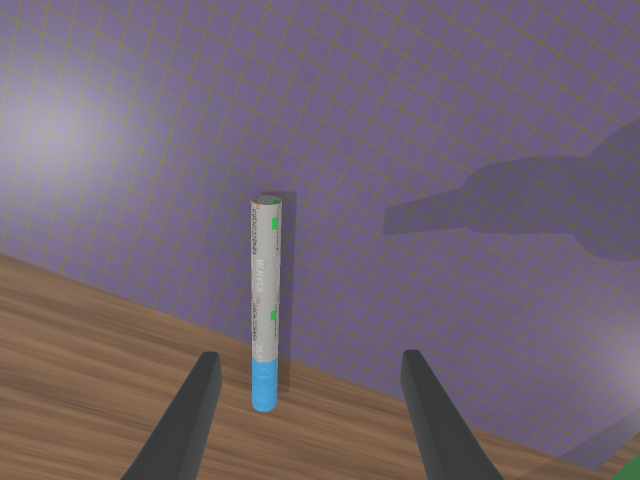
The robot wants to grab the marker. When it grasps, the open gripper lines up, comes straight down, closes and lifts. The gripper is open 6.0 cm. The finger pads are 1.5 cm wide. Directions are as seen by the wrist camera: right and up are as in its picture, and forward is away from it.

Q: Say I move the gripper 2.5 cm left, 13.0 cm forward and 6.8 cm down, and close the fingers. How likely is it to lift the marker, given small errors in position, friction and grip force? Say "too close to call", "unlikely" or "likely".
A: likely

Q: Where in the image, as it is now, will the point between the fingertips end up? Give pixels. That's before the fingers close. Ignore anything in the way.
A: (278, 405)
